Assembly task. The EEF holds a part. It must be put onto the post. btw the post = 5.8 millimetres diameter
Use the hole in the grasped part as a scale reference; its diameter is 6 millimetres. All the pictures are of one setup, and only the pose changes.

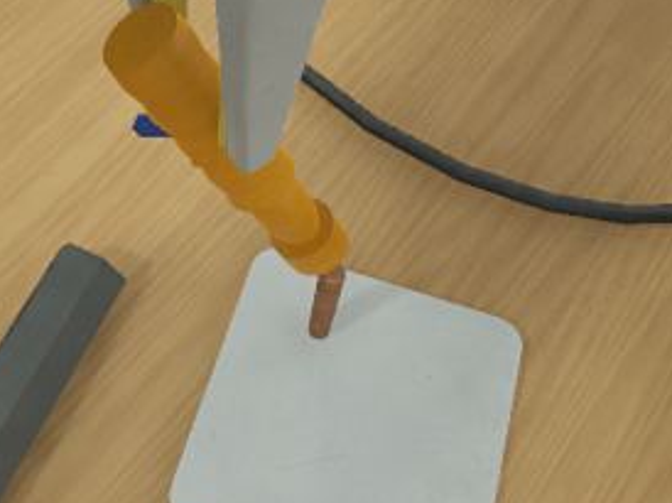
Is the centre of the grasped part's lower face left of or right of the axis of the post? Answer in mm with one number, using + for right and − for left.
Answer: -4
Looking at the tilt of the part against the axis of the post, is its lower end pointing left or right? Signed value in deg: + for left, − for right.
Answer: -25.8

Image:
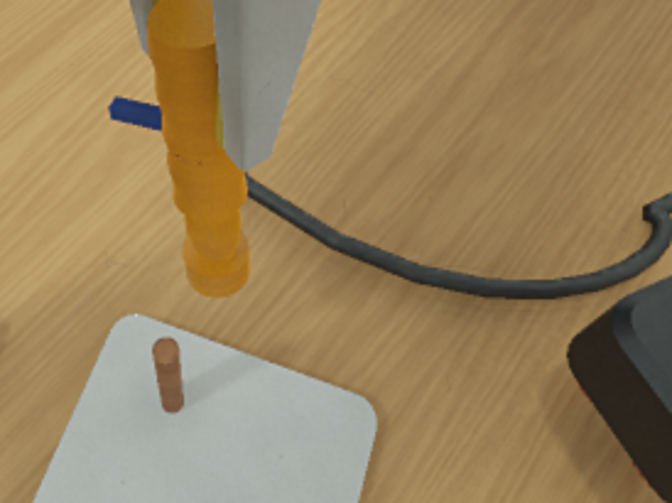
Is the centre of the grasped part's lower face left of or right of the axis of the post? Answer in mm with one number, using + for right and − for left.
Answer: 11
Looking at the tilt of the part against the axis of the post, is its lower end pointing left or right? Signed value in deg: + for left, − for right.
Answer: -3.7

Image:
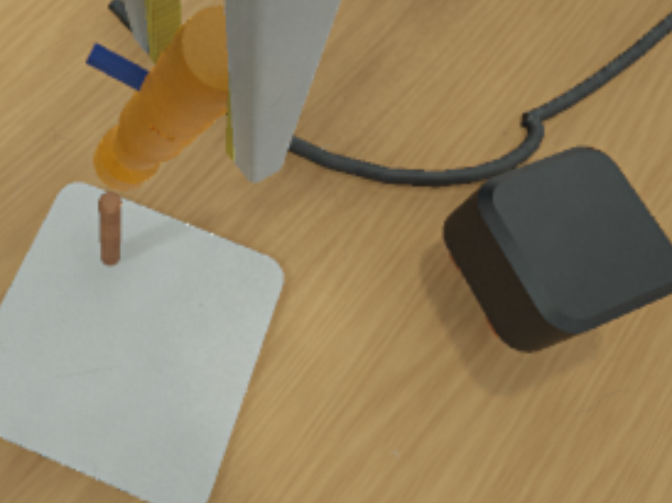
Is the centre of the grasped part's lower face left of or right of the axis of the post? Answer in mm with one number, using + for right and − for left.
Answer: 3
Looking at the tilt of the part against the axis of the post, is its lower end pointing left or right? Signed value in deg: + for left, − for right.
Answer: 11.3

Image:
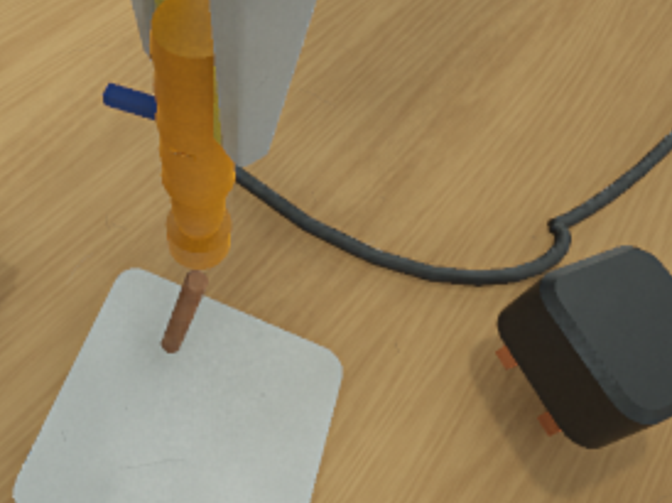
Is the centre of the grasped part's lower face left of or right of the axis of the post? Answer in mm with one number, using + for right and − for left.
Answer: -3
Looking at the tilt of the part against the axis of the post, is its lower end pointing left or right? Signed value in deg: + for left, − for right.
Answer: -9.2

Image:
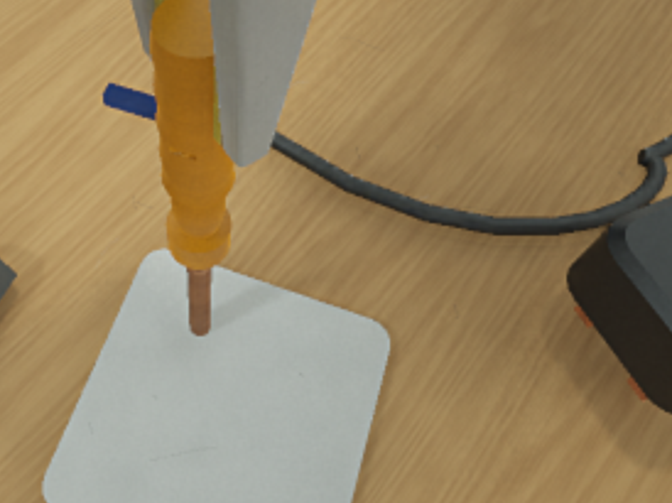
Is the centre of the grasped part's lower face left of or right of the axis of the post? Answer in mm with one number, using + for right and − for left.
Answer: 0
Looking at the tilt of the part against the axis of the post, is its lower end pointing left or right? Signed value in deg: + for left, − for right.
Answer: 0.0
